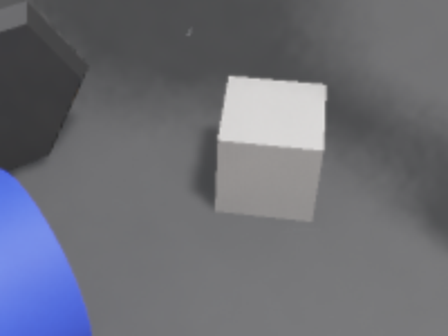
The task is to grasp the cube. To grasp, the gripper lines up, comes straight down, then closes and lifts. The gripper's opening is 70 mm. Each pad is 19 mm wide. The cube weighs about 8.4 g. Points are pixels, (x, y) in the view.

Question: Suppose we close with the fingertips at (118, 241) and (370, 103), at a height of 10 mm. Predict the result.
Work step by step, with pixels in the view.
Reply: Way in: clear.
The fingers overlap it by 11 mm from their tips.
Width at the pads: 28 mm
Once gripped, the pads press on it head-on.
Weight: about 8.4 g
Center of mass: (270, 148), 2 mm horizontally from the middle of where it's gripped
The pads can hold that.
Answer: It's held firmly, and lifts cleanly.
